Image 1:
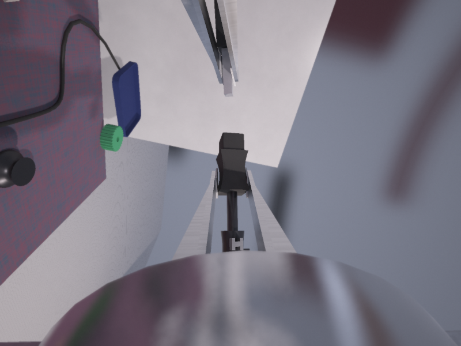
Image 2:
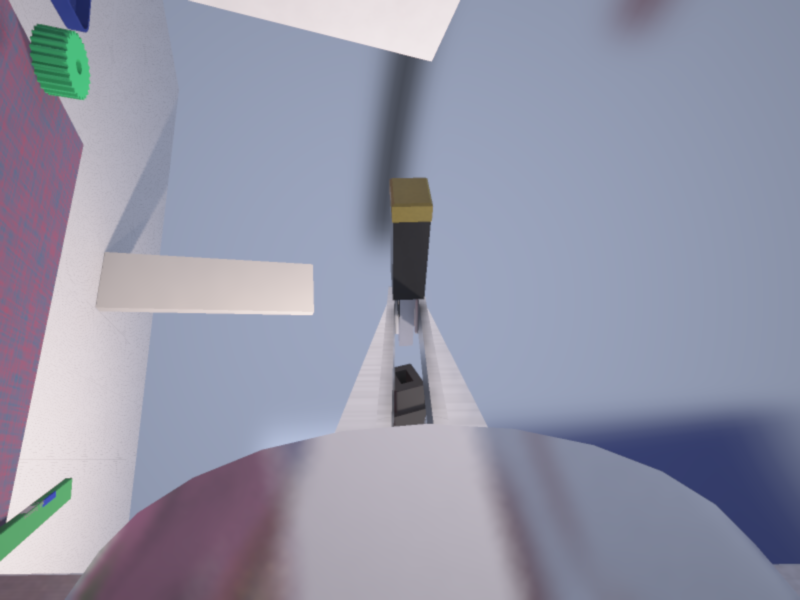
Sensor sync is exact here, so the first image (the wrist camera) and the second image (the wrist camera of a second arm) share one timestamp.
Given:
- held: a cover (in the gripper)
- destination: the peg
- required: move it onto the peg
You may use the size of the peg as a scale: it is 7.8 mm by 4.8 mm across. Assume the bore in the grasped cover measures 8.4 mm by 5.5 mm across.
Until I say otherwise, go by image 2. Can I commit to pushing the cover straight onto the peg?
Not yet. Swing the cover's back end 20° to the far side, pivoting on its leading end. Twist it 17° counterclockwise, as seen from its back end. Then slide it straight on.
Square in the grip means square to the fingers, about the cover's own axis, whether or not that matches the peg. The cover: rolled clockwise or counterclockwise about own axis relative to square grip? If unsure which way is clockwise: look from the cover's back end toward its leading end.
clockwise
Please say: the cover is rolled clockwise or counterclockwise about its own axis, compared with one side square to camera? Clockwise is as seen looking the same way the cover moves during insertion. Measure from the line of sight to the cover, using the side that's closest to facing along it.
clockwise
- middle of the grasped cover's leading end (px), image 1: (231, 138)
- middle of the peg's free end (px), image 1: (228, 95)
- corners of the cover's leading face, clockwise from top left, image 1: (222, 131), (244, 133), (238, 143), (218, 142)
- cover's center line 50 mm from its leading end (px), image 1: (232, 221)
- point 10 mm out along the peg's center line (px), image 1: (229, 112)
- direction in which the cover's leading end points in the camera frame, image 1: [-0.01, -0.96, 0.26]
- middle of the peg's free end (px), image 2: (405, 337)
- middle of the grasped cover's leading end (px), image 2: (403, 376)
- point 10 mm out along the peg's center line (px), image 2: (404, 353)
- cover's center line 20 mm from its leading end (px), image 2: (403, 414)
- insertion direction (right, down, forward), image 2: [0.01, -0.68, -0.73]
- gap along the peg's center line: 25.8 mm
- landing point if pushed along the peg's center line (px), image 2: (405, 337)
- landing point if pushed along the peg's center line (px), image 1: (228, 95)
